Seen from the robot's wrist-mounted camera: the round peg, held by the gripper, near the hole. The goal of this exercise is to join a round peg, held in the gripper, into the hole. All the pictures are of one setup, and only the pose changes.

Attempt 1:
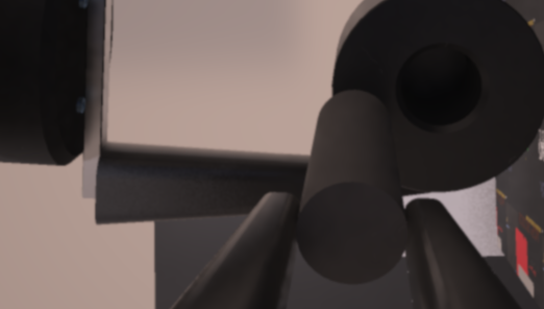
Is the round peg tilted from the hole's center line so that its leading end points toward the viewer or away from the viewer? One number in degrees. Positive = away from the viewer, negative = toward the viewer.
0
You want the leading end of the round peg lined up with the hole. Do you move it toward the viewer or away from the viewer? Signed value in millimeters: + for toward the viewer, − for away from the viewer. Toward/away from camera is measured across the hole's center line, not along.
3

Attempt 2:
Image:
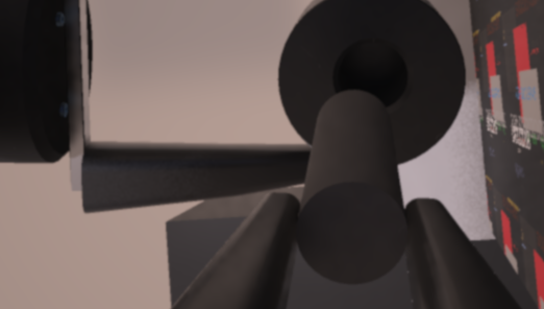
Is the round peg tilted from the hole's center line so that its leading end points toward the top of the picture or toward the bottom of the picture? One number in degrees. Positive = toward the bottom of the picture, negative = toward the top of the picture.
0
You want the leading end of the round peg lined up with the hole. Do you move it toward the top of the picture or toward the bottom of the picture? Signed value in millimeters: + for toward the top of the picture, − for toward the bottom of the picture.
5

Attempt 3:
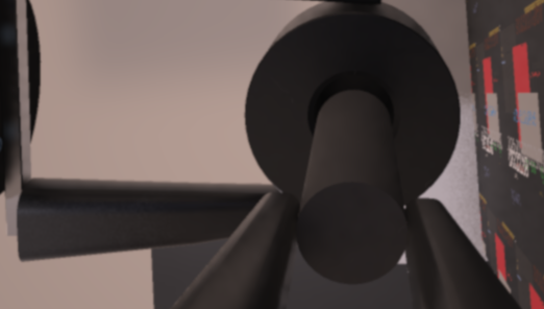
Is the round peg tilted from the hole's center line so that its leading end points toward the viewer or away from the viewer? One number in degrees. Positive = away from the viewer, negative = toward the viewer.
0
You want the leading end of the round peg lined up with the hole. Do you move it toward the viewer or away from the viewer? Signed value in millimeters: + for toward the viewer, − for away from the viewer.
1

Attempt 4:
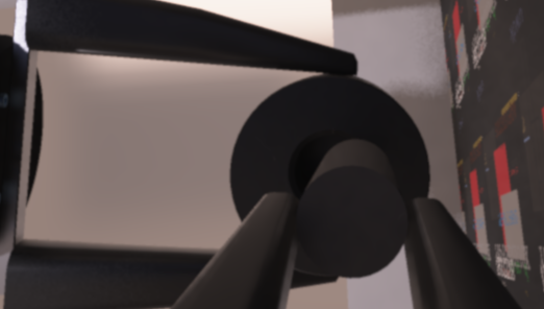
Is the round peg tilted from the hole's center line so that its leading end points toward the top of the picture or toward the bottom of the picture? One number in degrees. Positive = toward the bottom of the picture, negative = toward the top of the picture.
3
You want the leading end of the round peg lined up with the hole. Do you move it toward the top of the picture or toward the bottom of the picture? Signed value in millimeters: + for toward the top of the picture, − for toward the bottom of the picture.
-3

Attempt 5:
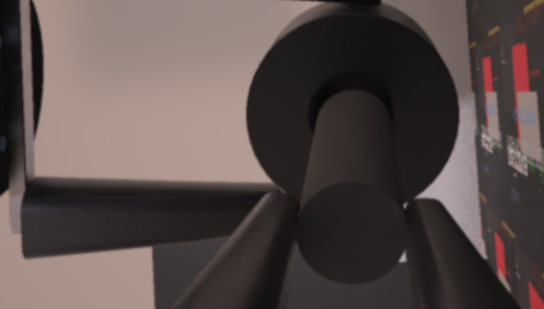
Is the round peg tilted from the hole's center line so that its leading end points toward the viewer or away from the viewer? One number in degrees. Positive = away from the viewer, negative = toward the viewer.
0
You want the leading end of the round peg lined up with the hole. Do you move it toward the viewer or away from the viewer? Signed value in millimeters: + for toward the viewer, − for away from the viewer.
0

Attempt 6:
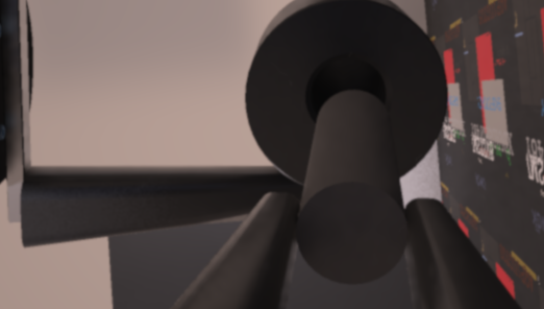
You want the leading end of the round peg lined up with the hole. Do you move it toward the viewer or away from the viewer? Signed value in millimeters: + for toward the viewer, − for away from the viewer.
3

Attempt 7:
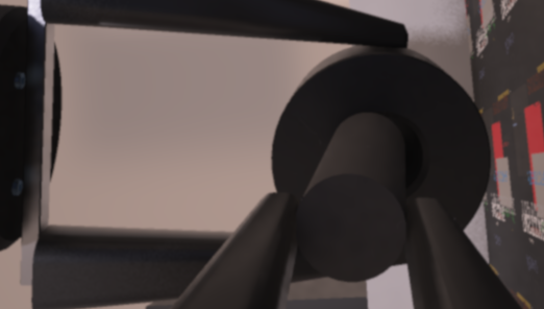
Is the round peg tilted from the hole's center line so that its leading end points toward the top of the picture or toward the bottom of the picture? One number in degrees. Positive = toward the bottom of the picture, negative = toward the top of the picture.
0
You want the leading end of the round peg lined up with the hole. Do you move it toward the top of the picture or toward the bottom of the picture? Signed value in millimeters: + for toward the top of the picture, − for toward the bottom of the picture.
-4

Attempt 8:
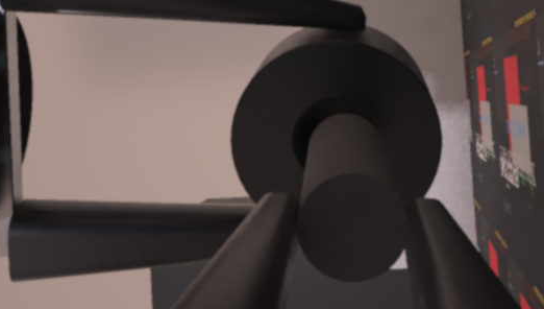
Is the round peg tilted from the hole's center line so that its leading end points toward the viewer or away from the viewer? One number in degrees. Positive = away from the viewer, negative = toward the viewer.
8
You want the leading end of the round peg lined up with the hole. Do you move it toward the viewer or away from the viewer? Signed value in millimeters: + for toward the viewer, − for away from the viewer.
-1
